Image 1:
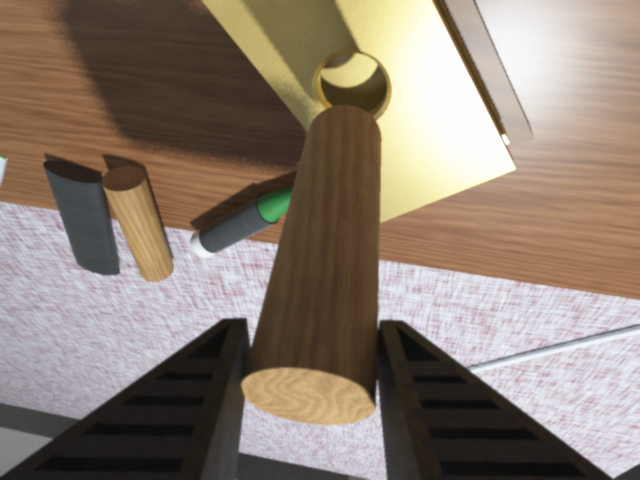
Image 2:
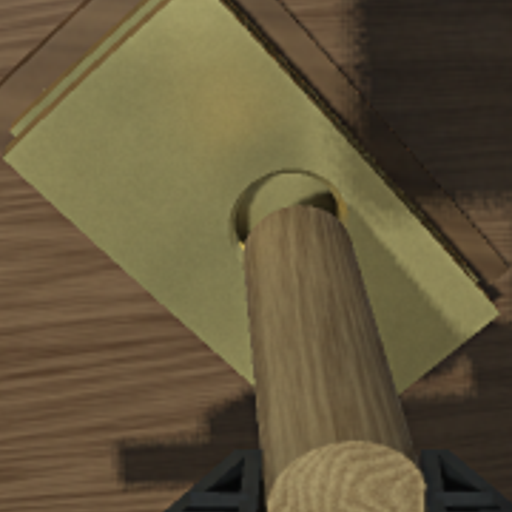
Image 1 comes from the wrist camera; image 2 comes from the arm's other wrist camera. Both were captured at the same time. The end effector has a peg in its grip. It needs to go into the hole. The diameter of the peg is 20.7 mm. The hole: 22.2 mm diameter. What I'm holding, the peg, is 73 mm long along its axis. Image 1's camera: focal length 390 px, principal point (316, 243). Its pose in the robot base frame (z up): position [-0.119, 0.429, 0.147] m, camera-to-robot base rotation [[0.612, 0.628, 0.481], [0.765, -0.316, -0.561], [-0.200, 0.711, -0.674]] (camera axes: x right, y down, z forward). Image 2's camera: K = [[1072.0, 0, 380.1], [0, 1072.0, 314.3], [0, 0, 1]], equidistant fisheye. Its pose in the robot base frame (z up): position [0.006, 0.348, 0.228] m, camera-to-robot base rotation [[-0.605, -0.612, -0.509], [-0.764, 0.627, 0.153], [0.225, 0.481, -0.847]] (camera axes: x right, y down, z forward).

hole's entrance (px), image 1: (351, 91)
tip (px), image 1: (344, 139)
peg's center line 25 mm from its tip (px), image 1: (336, 197)
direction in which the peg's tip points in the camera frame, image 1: [0.13, -0.72, 0.68]
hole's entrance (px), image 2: (288, 225)
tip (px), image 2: (298, 256)
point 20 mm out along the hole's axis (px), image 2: (304, 268)
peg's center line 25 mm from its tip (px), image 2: (311, 322)
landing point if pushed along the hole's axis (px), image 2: (281, 210)
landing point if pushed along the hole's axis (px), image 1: (354, 103)

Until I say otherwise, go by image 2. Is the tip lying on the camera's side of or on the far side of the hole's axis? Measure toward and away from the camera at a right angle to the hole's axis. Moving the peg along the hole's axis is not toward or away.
camera's side

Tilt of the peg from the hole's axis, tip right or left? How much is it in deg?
4° right

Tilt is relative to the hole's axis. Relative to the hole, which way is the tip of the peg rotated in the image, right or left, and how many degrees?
Right, 4 degrees

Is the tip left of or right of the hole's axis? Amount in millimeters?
0 mm

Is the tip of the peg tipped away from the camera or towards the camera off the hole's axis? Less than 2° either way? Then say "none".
none

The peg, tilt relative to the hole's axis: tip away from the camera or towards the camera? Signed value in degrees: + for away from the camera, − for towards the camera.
+1
